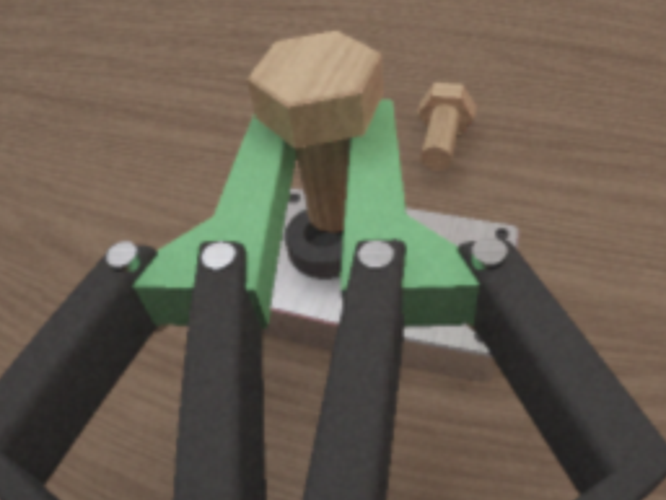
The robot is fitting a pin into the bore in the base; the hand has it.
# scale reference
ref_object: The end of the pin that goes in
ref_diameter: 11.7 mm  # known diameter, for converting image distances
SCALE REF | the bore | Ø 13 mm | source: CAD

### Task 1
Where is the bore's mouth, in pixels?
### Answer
(324, 231)

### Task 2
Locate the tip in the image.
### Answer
(335, 210)

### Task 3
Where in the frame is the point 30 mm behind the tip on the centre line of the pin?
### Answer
(318, 96)

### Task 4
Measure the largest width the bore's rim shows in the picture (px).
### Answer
43 px

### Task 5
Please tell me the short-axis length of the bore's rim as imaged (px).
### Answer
31 px

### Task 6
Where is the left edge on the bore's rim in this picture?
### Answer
(303, 234)

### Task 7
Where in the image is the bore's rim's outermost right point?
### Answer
(345, 228)

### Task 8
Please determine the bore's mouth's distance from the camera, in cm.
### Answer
17.9 cm

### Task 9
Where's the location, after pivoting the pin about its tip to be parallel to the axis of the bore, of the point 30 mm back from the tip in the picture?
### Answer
(319, 91)

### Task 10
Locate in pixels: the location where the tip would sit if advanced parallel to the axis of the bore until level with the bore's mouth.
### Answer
(352, 321)

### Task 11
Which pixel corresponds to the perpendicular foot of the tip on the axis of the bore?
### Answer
(306, 119)

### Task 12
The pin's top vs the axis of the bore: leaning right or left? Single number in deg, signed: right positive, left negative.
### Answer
-1

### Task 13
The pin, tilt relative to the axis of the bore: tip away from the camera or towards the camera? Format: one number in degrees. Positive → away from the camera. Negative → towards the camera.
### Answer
+2

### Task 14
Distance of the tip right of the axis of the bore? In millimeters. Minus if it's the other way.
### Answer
+3

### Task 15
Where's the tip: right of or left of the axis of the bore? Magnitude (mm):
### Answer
right, 3 mm

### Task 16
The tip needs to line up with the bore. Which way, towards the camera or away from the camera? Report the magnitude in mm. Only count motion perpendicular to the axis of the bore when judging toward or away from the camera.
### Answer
away, 34 mm

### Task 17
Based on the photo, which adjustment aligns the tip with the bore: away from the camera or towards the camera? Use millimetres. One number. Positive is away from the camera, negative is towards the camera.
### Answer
+34
